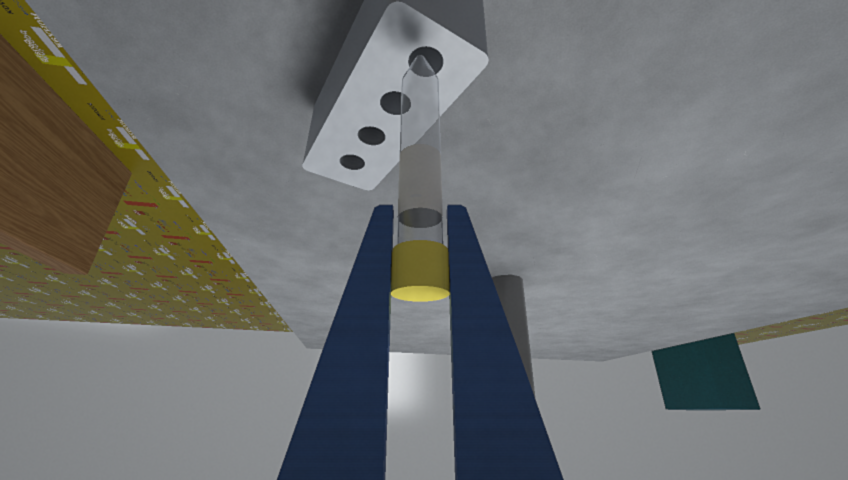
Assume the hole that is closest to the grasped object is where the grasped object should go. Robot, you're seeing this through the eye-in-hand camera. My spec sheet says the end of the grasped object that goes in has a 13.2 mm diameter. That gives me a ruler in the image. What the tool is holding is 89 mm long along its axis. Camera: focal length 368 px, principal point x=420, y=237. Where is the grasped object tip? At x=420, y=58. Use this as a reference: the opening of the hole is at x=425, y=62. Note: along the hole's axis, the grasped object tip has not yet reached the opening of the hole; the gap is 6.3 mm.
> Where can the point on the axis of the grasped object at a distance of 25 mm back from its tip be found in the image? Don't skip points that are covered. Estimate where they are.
x=420, y=111
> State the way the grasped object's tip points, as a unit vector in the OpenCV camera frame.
[0.00, -0.91, 0.41]
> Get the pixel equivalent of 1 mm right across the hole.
2.6
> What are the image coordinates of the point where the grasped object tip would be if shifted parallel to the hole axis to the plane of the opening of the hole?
x=420, y=47
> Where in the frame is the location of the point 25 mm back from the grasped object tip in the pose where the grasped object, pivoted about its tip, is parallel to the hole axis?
x=418, y=109
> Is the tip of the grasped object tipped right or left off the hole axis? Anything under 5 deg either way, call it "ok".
ok
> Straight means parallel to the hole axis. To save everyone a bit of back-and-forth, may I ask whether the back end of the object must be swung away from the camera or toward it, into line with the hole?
Toward
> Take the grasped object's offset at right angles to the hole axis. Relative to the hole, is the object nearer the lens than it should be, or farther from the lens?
Nearer
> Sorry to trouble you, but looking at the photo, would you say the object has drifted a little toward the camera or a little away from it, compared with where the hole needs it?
toward
